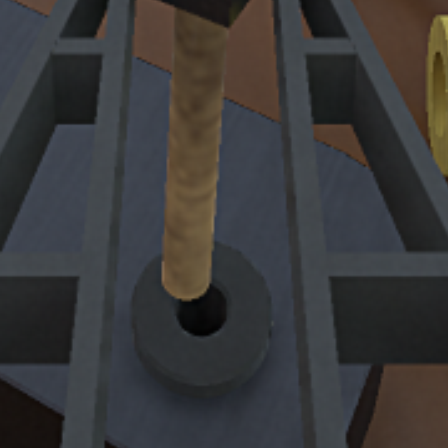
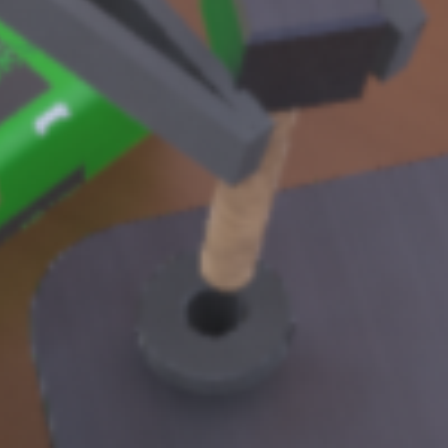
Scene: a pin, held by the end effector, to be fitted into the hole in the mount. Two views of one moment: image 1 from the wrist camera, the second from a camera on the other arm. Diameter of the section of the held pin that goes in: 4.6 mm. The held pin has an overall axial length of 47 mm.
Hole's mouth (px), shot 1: [201, 306]
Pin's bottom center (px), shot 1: [185, 277]
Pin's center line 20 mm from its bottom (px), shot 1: [195, 119]
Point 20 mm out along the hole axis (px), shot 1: [206, 193]
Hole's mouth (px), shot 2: [214, 309]
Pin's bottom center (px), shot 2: [227, 264]
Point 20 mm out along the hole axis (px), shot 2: [211, 176]
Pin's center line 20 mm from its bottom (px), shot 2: [253, 158]
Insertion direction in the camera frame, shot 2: [0.00, 0.53, 0.85]
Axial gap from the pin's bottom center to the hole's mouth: 0.56 cm
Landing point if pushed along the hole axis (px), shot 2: [227, 299]
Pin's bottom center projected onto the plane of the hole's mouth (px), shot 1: [185, 307]

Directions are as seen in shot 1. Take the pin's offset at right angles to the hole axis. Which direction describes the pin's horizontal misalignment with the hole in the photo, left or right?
Left

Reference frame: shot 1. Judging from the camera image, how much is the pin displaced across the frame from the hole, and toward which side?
1.6 mm toward the left

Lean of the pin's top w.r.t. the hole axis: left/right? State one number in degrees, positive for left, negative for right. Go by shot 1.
-1

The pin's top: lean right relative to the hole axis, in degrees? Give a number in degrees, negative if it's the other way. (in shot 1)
1

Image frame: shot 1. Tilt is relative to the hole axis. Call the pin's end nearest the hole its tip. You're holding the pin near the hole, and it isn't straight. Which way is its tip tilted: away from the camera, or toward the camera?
toward

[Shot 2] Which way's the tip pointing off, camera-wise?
Away from the camera.

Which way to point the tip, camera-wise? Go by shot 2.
Toward the camera.
